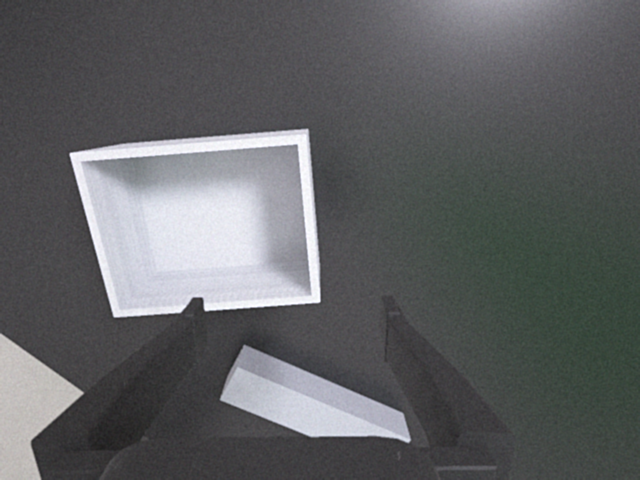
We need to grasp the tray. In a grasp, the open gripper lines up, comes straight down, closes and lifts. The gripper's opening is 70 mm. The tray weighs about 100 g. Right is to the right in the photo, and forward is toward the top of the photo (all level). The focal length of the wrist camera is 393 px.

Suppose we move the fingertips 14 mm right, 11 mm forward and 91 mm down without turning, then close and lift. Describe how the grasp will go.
It's held firmly, and lifts cleanly.

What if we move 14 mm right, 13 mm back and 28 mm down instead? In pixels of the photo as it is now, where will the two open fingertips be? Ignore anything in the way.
[253, 313] and [398, 312]

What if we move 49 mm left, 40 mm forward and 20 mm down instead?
[92, 211] and [259, 210]

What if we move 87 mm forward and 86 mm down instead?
[234, 97] and [363, 97]

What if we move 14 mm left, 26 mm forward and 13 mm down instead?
[175, 247] and [345, 246]
